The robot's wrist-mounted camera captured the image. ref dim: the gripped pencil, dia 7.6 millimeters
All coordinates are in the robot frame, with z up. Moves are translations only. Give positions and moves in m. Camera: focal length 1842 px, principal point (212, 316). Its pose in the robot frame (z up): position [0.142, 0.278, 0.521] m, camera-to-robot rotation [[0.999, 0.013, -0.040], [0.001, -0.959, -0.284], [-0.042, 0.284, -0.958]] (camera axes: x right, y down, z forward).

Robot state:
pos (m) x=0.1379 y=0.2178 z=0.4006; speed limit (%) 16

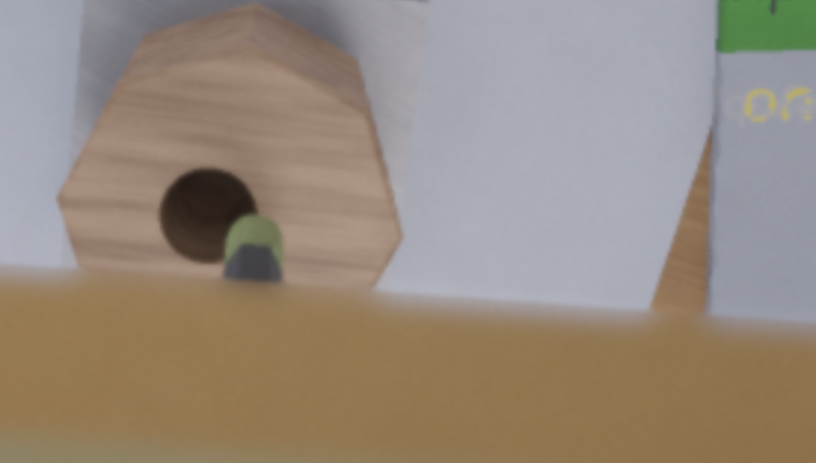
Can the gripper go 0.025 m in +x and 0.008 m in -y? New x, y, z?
x=0.1629 y=0.2098 z=0.4006
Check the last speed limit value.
16%
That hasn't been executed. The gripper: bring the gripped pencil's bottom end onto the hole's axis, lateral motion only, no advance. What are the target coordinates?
x=0.1310 y=0.2184 z=0.4006
